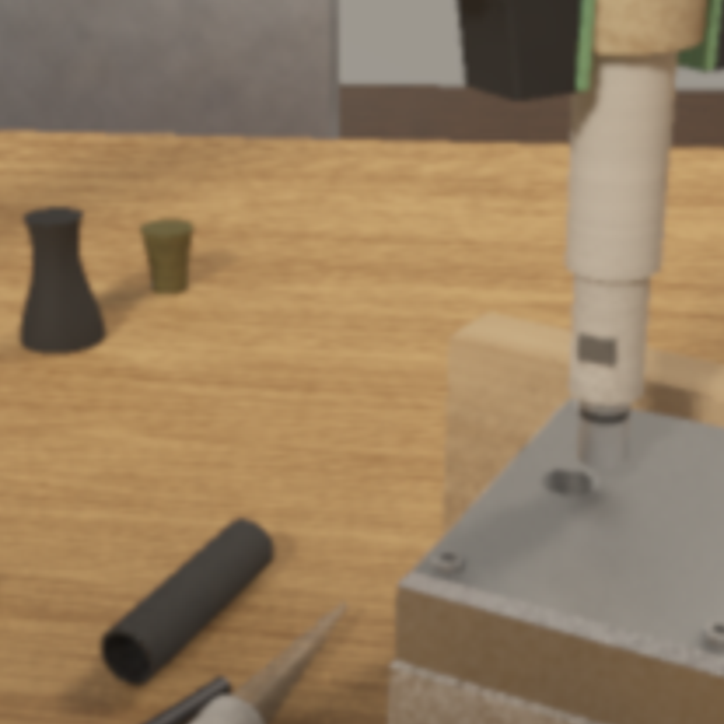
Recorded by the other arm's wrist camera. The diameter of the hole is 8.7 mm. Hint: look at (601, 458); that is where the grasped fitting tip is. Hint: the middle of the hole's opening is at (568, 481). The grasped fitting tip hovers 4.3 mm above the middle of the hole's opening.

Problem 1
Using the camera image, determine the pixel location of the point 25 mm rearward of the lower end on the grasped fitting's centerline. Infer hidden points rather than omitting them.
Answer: (610, 308)
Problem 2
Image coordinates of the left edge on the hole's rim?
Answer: (540, 479)
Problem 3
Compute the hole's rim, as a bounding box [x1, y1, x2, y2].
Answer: [540, 469, 597, 494]
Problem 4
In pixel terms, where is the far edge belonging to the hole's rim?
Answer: (570, 469)
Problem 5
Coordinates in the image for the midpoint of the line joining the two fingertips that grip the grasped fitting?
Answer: (617, 74)
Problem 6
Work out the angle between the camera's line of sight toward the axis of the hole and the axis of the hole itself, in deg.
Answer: 63
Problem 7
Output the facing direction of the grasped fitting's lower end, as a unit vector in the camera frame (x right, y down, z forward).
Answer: [0.06, 0.90, 0.43]
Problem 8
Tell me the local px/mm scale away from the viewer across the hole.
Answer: 2.9
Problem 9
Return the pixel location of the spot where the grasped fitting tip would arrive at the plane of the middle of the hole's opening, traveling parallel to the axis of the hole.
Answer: (599, 482)
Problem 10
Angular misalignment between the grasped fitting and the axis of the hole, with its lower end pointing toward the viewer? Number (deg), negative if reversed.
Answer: -1
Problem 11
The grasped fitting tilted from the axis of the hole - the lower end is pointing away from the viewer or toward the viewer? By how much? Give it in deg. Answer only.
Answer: 1 degree away
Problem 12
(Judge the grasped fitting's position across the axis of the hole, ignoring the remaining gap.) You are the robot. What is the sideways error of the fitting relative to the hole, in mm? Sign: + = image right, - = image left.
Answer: +4.7 mm
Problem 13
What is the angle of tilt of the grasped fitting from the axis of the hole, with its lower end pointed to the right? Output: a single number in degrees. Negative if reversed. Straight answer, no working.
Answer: 1
